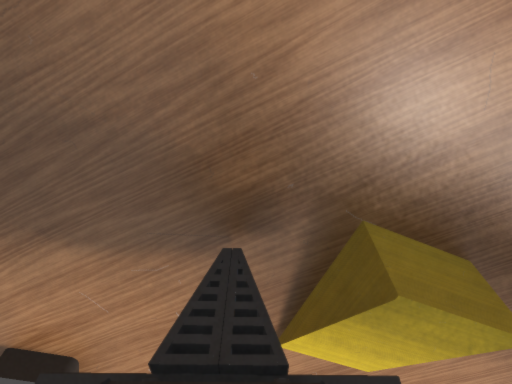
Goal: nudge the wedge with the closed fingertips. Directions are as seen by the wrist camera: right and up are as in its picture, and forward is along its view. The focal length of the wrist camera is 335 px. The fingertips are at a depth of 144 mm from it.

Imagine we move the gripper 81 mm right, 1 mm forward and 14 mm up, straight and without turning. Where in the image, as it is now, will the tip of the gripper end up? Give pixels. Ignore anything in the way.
(419, 223)

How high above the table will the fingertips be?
2 mm

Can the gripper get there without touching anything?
No.

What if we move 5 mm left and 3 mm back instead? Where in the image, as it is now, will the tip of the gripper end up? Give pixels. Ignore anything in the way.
(219, 256)
